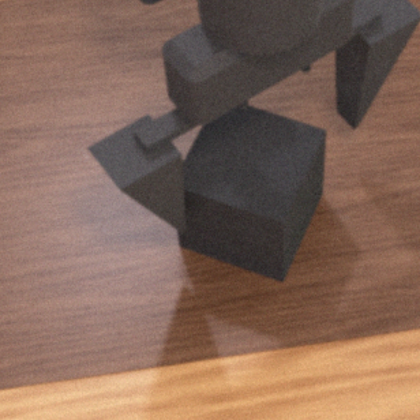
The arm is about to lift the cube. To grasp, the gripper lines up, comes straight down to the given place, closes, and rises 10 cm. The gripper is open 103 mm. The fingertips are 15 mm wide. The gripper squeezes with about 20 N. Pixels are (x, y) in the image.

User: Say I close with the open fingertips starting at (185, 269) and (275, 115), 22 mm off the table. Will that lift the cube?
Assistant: Yes
